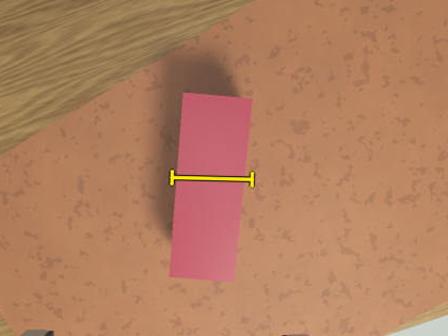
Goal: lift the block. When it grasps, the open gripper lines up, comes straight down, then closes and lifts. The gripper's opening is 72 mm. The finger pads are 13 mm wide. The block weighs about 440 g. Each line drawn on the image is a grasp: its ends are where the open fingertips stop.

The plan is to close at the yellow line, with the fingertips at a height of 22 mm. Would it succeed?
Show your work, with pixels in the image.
Open fingertips: (172, 177) and (252, 179)
Way in: clear.
The fingers overlap it by 40 mm from their tips.
Width at the pads: 53 mm
Once gripped, the pads press on it head-on.
Weight: about 440 g
Center of mass: (209, 184), 4 mm horizontally from the middle of where it's gripped
The pads can hold that.
Answer: Yes.
